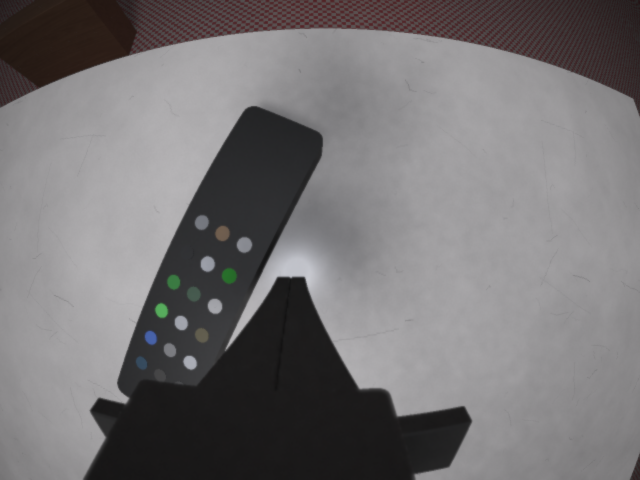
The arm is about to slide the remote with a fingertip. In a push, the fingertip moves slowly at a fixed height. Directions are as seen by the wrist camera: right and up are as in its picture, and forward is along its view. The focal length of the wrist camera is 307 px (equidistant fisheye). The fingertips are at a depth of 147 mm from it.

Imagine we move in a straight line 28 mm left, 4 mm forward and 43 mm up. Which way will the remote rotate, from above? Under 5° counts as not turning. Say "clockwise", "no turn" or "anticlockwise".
anticlockwise

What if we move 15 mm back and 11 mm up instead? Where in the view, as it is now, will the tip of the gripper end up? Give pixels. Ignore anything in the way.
[287, 264]

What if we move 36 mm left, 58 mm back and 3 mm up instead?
[164, 296]
